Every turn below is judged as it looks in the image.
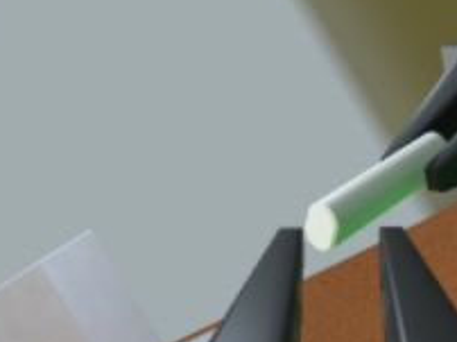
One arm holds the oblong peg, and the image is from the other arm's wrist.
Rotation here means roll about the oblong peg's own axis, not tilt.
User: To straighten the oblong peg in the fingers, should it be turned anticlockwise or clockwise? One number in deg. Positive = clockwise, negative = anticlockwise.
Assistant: -26
